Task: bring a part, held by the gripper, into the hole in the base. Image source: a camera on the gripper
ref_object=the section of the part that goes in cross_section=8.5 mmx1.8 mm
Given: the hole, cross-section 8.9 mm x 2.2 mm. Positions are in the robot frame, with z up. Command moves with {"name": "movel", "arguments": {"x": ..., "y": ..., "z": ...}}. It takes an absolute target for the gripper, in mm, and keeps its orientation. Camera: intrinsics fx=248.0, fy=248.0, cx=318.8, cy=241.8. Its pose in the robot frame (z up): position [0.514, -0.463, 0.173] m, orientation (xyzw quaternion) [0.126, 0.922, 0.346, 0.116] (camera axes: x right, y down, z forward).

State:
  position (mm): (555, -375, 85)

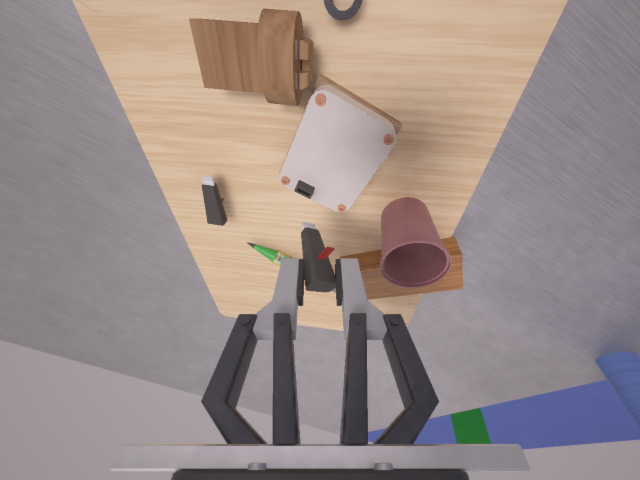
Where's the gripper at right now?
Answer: (555, -375, 85)

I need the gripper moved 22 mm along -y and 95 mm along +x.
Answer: {"name": "movel", "arguments": {"x": 650, "y": -397, "z": 85}}
